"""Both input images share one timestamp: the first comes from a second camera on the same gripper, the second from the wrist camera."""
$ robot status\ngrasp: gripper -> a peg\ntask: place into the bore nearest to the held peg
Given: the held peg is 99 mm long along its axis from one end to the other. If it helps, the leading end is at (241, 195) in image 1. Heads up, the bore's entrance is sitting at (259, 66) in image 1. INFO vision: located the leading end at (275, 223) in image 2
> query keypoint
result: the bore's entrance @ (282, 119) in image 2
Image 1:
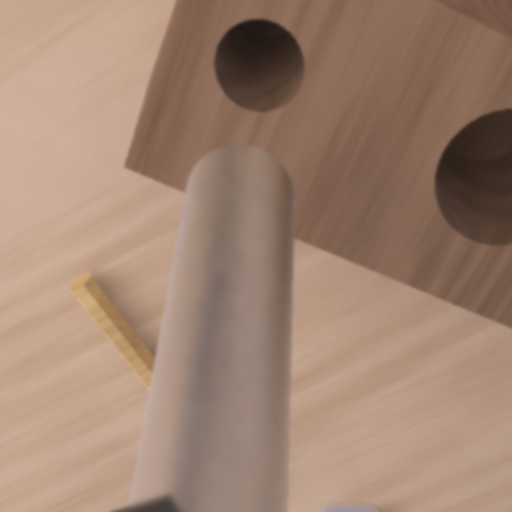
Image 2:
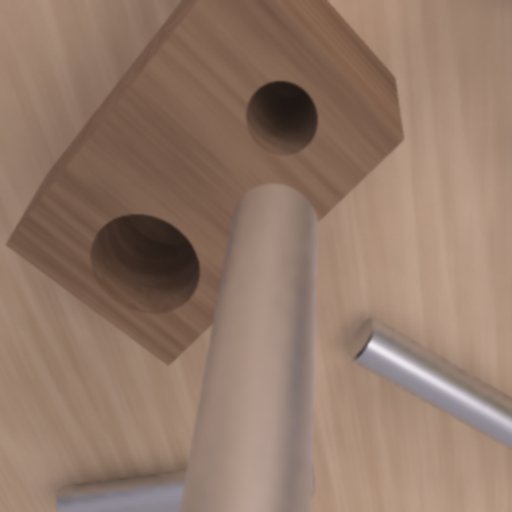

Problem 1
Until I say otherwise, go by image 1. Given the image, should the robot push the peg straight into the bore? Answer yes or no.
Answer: No. Shift the peg 0.5 mm to the right and 1.1 mm away from the viewer. Then slide it straight in.
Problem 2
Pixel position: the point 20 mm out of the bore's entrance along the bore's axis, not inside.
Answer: (254, 111)
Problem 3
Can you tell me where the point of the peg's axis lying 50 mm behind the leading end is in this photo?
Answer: (221, 392)
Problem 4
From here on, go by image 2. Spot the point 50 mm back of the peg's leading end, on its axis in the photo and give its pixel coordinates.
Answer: (259, 382)
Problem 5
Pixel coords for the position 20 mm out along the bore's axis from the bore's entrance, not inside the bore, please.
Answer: (277, 153)
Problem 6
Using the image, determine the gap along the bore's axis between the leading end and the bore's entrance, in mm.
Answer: 53.2 mm
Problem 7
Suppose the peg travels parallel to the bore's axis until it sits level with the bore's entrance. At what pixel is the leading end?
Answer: (287, 119)
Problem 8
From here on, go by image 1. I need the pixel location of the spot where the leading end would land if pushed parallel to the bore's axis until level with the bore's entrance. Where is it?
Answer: (257, 60)
